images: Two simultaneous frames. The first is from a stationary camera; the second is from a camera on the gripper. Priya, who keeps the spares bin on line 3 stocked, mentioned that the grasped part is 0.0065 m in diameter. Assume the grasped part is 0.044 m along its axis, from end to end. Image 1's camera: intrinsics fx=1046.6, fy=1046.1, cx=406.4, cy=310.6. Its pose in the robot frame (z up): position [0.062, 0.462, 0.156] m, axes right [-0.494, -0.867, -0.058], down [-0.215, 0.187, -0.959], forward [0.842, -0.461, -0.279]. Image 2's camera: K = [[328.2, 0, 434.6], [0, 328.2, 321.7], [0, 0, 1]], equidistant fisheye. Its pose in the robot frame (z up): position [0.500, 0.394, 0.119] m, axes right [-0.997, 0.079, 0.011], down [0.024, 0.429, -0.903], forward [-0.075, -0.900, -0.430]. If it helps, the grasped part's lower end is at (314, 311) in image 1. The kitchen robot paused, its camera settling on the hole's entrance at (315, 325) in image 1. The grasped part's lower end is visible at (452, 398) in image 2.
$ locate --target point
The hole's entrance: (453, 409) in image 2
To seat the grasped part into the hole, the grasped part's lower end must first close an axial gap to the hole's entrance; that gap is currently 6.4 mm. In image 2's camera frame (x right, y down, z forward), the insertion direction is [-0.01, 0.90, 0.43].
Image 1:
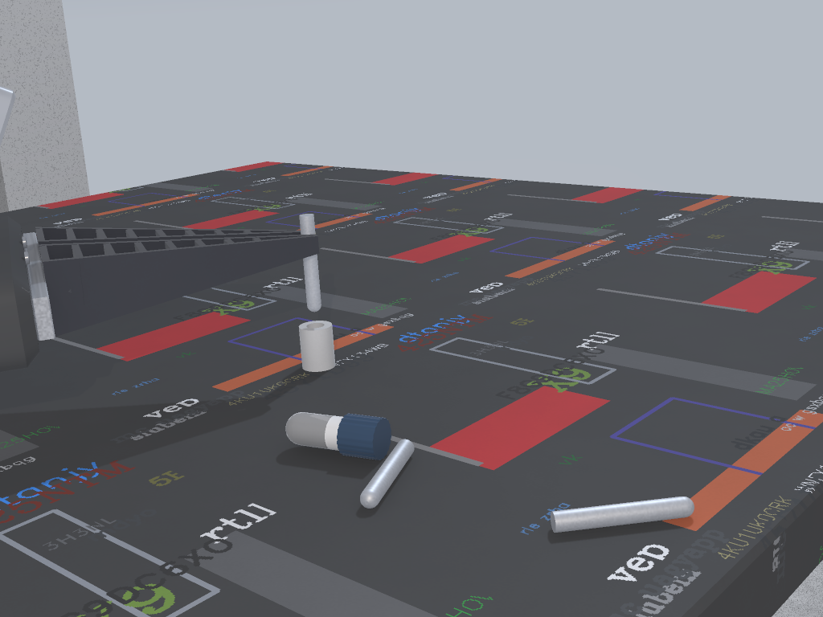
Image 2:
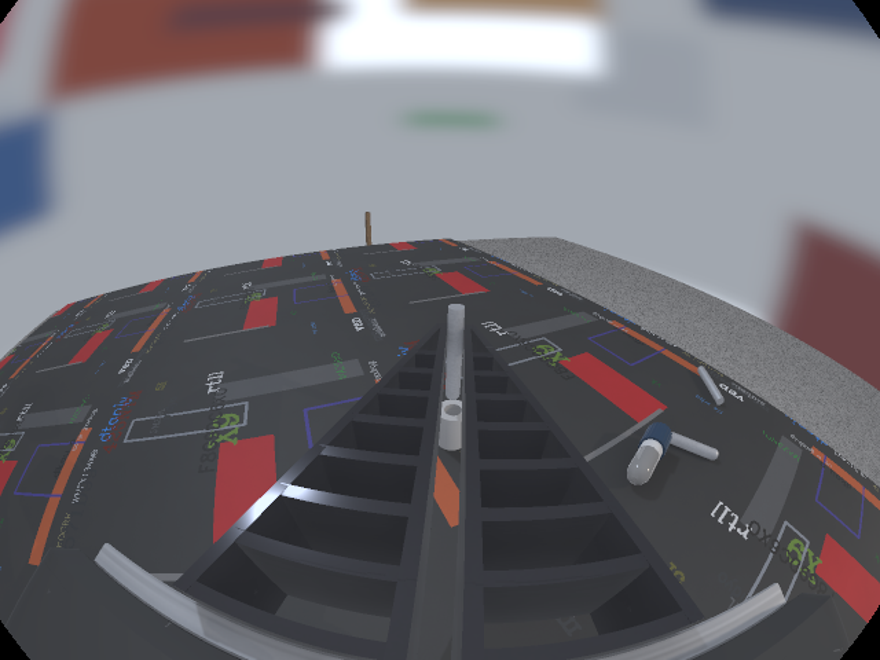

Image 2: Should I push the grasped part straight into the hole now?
Yes. It's lined up and straight, so guide it straight in.
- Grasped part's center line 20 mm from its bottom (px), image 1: (311, 268)
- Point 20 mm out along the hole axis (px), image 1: (311, 282)
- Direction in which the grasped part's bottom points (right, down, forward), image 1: [0.06, 0.96, 0.28]
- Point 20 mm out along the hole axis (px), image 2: (454, 374)
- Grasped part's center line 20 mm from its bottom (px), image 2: (454, 361)
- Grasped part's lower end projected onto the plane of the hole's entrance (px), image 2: (451, 409)
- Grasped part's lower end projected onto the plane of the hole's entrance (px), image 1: (315, 325)
